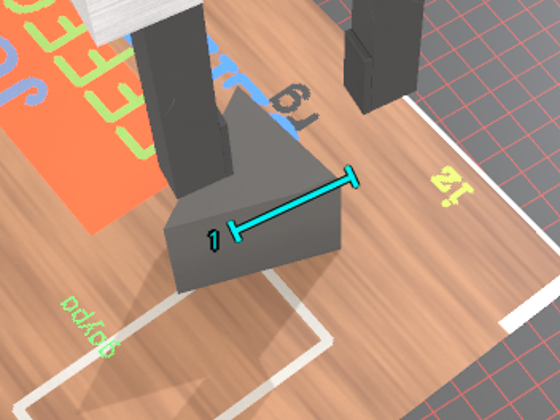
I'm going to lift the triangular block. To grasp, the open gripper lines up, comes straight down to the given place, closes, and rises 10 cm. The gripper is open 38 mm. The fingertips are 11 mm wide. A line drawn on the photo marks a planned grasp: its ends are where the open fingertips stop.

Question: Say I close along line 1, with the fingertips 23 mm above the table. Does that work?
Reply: No
